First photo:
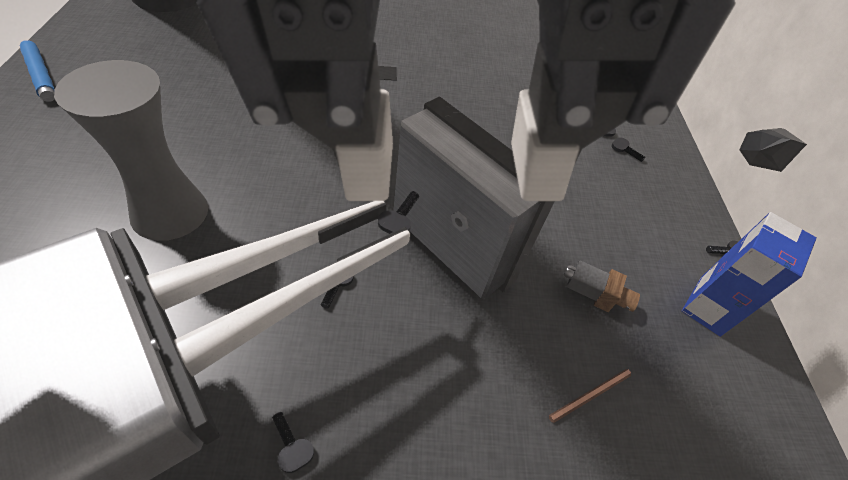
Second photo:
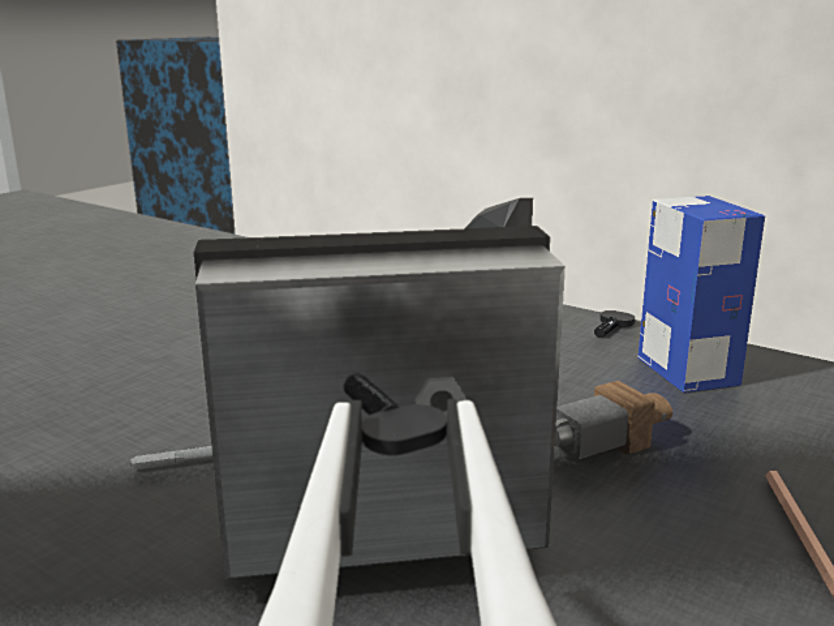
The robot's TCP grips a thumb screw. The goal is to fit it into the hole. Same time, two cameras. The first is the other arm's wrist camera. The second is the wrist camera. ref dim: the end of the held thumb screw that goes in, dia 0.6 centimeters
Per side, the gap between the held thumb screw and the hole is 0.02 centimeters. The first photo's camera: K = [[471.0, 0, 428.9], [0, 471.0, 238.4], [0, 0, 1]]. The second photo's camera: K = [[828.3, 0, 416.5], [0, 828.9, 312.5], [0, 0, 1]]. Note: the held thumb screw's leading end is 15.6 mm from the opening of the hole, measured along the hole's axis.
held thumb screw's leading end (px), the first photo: (414, 194)
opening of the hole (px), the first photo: (458, 222)
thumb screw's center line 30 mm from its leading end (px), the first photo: (389, 230)
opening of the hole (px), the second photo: (441, 401)
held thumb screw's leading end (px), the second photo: (354, 384)
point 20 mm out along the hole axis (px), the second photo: (456, 438)
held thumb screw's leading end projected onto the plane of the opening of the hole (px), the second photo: (349, 358)
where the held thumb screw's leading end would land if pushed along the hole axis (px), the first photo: (434, 183)
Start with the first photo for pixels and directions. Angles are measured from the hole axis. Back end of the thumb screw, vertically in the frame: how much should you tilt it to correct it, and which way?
19°, up
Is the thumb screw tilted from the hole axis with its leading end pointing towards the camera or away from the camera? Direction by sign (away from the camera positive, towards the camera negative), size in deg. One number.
9
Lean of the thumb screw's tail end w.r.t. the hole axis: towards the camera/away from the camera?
towards
